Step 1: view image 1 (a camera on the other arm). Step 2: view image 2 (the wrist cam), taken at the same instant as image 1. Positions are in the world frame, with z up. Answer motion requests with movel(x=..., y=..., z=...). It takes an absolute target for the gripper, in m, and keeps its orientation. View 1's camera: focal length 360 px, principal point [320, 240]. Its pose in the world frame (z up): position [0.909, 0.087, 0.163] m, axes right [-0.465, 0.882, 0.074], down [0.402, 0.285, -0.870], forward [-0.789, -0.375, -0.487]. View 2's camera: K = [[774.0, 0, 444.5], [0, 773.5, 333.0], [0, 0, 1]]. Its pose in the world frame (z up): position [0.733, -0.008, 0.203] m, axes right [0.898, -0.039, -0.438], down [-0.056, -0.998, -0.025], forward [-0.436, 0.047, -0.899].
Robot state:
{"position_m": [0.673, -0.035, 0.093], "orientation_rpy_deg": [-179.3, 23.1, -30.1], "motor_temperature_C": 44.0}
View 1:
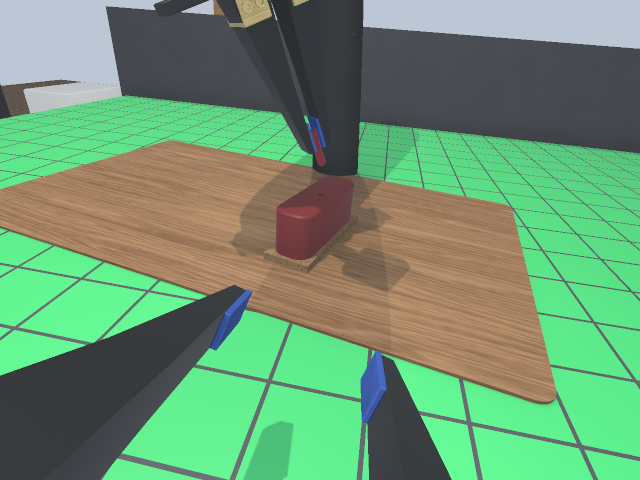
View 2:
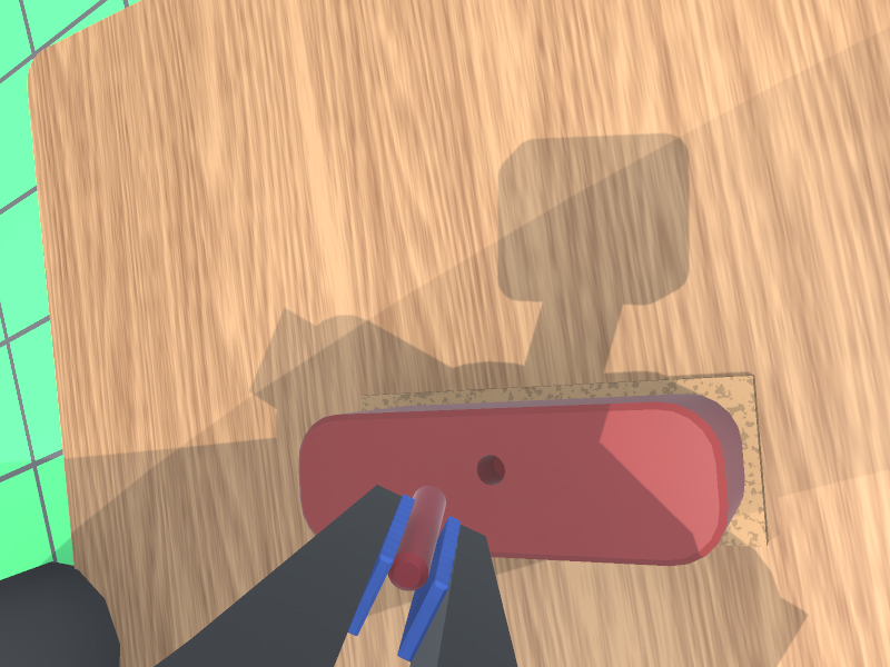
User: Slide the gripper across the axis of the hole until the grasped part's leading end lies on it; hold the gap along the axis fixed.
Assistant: movel(x=0.675, y=-0.033, z=0.093)
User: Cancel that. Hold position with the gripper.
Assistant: movel(x=0.673, y=-0.035, z=0.093)
